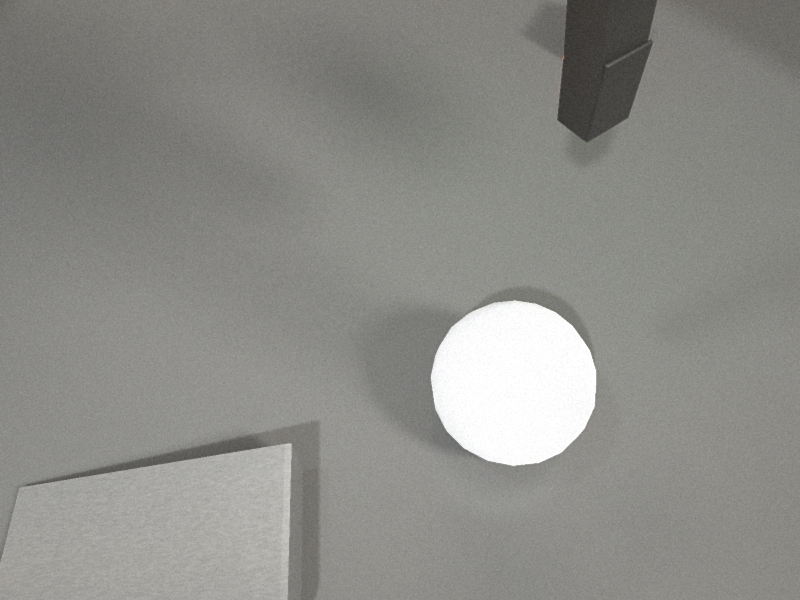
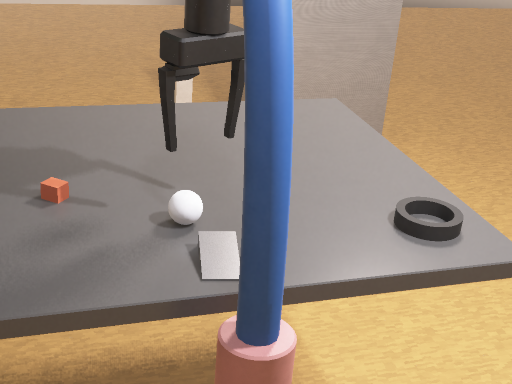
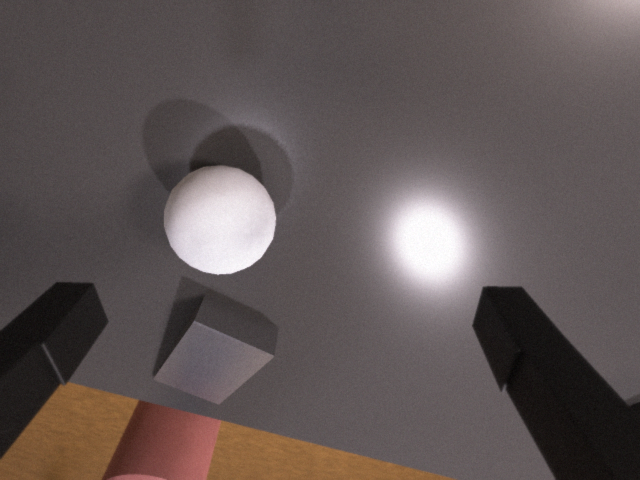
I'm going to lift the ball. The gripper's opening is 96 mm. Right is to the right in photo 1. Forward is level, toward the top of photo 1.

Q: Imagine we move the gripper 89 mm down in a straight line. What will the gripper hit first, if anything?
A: The ball
